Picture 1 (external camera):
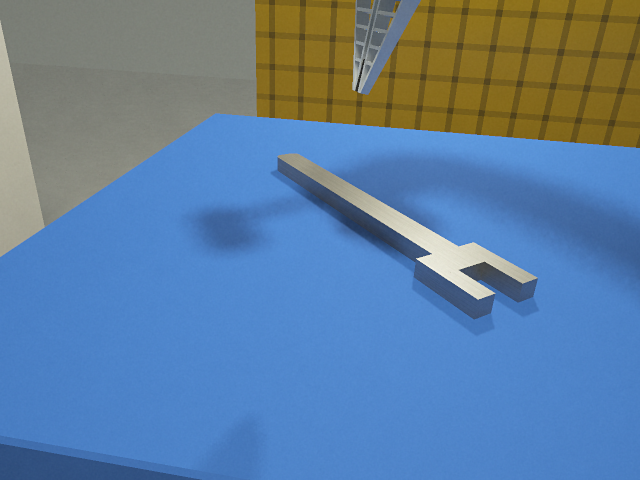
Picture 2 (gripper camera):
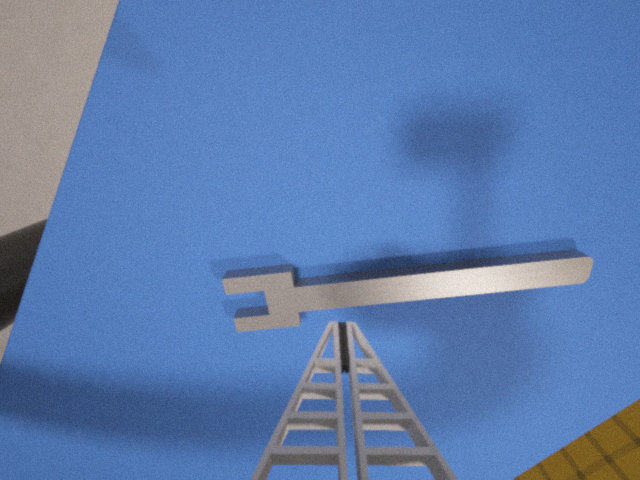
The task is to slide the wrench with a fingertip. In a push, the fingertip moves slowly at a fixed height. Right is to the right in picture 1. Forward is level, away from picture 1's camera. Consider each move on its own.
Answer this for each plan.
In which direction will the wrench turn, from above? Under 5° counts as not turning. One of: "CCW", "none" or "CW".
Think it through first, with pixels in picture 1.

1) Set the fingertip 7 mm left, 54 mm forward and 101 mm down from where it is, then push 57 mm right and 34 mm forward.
Center of mass: [378, 218]
Path: [335, 217] to [406, 202]
Looking along the push, its line passes 12 mm left of the center of mass.
Pushing on the left turns it clockwise.
Answer: CW

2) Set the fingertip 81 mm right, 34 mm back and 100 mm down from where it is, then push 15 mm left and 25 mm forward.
Center of mass: [378, 218]
Path: [490, 285] to [454, 263]
The line of the push goes through the center of mass.
That leaves almost no lever to turn it.
Answer: none

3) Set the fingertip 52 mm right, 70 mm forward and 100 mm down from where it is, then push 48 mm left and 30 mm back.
Center of mass: [378, 218]
Path: [413, 211] to [352, 226]
Looking along the push, its line passes 5 mm left of the center of mass.
Pushing on the left turns it clockwise.
Answer: CW

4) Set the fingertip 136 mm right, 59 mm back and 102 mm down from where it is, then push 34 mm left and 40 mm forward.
Center of mass: [378, 218]
Path: [605, 315] to [518, 275]
Looking along the push, its line passes 9 mm right of the center of mass.
The fingertip meets that side 46° from head-on, so it slides along it, and the force ends up near the center of mass.
Answer: none

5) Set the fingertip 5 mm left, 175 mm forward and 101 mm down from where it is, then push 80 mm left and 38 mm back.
Center of mass: [378, 218]
Path: [334, 164] to [242, 175]
Looking along the push, its line passes 118 mm right of the center of mass.
Pushing on the right turns it counterclockwise.
Answer: CCW

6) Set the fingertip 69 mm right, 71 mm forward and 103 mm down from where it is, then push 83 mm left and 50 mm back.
Center of mass: [378, 218]
Path: [435, 214] to [327, 240]
Looking along the push, its line passes 13 mm left of the center of mass.
Pushing on the left turns it clockwise.
Answer: CW
